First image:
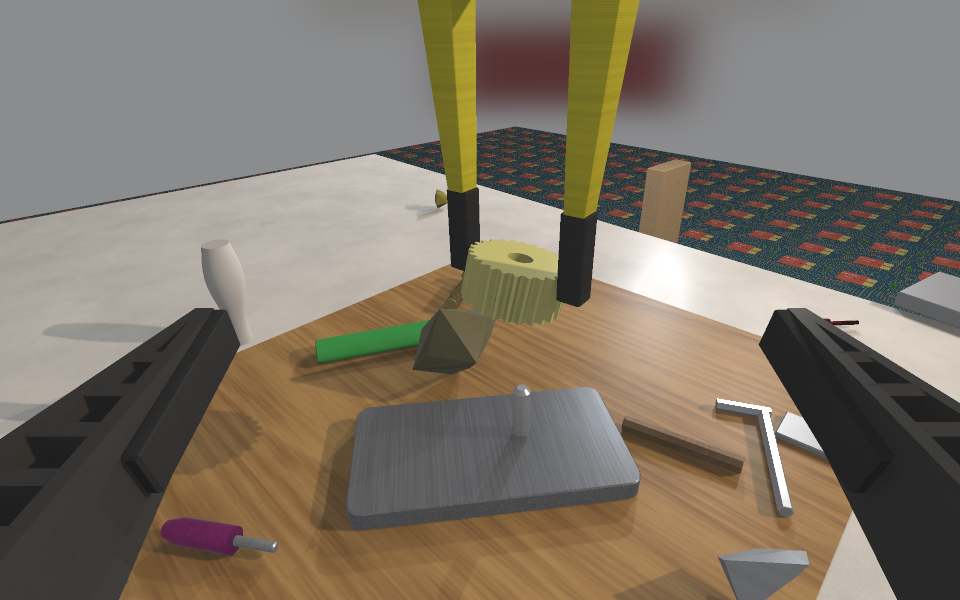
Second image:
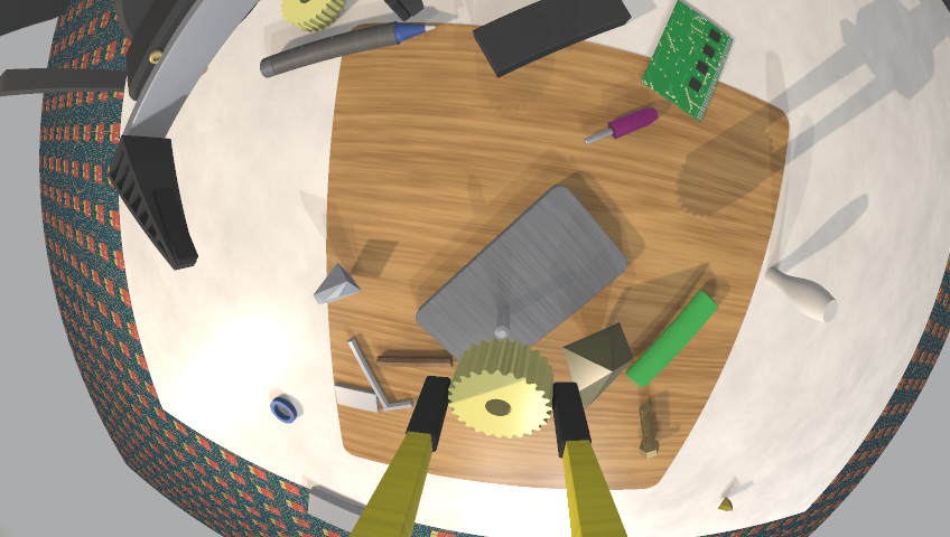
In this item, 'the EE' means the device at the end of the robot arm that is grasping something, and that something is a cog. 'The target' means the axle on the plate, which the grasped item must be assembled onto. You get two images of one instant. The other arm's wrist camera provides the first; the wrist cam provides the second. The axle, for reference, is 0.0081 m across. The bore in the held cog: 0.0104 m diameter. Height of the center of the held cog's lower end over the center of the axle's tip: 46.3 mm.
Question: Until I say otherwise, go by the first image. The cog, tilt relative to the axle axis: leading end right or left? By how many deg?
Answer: left, 11 degrees
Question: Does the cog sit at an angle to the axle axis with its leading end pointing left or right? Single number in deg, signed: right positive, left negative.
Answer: -11
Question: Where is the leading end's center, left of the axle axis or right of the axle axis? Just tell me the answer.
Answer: left
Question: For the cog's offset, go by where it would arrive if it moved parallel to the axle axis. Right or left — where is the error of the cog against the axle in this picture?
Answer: Left
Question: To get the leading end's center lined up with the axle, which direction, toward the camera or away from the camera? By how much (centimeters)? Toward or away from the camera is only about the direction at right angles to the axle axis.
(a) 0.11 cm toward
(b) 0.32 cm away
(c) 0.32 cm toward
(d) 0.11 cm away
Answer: b
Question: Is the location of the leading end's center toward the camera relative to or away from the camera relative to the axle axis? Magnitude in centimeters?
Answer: toward, 0.32 cm
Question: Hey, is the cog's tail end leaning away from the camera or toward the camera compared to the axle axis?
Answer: away
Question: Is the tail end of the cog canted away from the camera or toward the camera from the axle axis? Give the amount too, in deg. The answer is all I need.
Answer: away, 4 degrees
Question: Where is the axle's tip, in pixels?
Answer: (521, 387)
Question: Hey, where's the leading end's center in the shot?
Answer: (510, 300)
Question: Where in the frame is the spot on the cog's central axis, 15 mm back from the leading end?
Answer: (518, 267)
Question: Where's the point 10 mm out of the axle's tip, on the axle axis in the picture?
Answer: (522, 369)
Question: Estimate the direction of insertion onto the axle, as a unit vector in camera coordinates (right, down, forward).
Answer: [0.02, 0.88, 0.47]
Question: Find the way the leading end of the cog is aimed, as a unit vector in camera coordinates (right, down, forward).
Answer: [-0.17, 0.89, 0.42]
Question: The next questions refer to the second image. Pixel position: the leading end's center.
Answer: (505, 374)
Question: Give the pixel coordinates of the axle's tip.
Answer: (502, 334)
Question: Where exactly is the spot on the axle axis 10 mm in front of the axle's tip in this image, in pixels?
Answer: (501, 343)
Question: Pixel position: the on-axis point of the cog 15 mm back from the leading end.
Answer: (499, 400)
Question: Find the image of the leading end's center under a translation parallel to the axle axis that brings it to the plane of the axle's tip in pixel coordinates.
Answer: (507, 325)
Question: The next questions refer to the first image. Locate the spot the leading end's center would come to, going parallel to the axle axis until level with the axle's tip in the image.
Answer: (509, 391)
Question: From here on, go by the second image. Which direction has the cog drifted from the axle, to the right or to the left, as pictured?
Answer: It has drifted to the right.
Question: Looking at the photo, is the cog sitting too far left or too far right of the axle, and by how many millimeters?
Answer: Too far right, 2.7 mm
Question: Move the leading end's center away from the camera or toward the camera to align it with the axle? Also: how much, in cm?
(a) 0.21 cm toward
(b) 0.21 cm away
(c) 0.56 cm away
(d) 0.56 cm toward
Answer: c
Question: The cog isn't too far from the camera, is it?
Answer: No, it isn't.
